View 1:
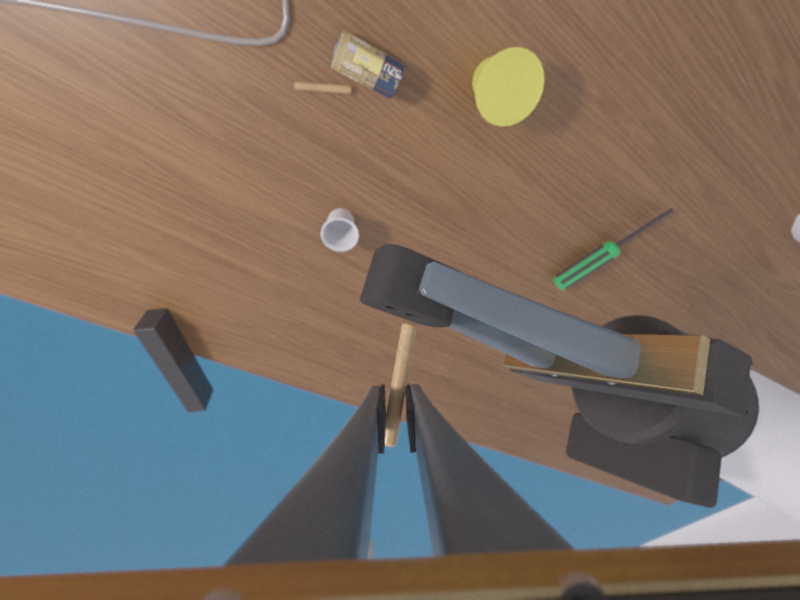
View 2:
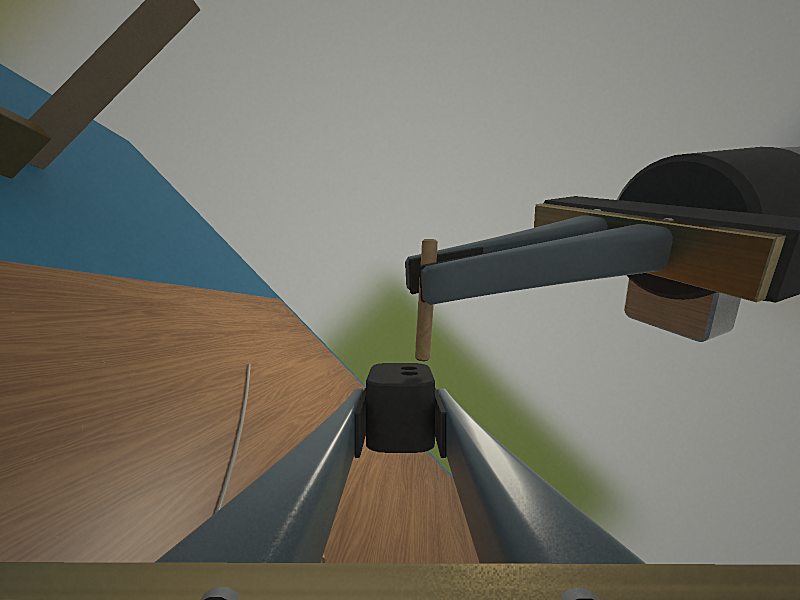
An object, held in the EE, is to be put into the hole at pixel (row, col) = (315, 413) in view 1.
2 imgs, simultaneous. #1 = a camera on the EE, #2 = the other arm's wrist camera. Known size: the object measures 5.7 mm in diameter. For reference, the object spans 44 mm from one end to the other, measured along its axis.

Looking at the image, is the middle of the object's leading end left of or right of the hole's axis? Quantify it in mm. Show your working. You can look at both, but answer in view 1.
Tip at (409, 324), hole at (413, 315)
Gap along the axis ≈ 4.5 mm
Pushed straight in, it lands at (412, 313)
Its miss has a component of 1.1 px left
Scale that way ≈ 2.54 px/mm
Offset = 1.1 / 2.54 = 0.4 mm
=> left, 0.4 mm
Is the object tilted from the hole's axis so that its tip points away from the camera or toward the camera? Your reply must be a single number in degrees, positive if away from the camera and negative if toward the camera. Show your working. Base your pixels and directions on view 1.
If it were straight, the object would be seen about 82° from end-on
It's seen about 81° from end-on
Its rear end leans 82 - 81 = 1° toward the camera, so its tip points away from the camera
=> +1
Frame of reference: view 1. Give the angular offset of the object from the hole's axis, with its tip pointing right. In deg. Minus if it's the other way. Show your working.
Tip at (409, 324)
30 mm back along its center line: (395, 404)
If it were straight, that would be at (388, 402)
The difference has a component of 7.7 px right
At about 2.72 px/mm, that's 7.7 / 2.72 = 2.8 mm
Its rear end leans asin(2.8 / 30) = 5° that way, so its tip points left
=> -5
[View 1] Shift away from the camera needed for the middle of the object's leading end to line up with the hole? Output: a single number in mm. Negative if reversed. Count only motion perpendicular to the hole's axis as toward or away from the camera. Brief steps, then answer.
View 1: tip at (409, 324), hole at (413, 315)
View 2: tip at (422, 359), hole at (409, 373)
Let g be the gap along the axis, d the offset away from view 1's camera, and s the offset to the right in view 1
s ≈ -0.4 mm
In view 1 it looks 3.5 mm out along the axis: 0.99 g + 0.16 d = 3.5
In view 2 it looks 4.8 mm across the axis (right is positive): -0.9 d + 0.43 s = 4.8
Solving: g = 4.4 mm, d = -5.5 mm
=> +5.5
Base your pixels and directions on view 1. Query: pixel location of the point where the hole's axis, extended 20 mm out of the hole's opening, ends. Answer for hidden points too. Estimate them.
(399, 364)
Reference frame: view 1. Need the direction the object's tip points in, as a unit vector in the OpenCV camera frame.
[0.18, -0.96, 0.22]
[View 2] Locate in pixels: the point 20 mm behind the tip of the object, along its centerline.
(425, 306)
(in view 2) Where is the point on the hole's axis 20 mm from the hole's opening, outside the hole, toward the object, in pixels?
(409, 318)
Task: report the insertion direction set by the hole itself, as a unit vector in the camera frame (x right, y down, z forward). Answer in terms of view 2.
[0.00, 1.00, 0.02]
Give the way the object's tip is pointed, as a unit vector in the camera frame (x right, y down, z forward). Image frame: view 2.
[-0.06, 0.99, 0.10]
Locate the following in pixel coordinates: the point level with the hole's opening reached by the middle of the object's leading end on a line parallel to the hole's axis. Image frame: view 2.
(422, 371)
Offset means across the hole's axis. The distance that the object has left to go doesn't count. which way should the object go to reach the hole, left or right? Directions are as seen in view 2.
left
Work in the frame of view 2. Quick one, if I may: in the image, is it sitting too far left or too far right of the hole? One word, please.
right
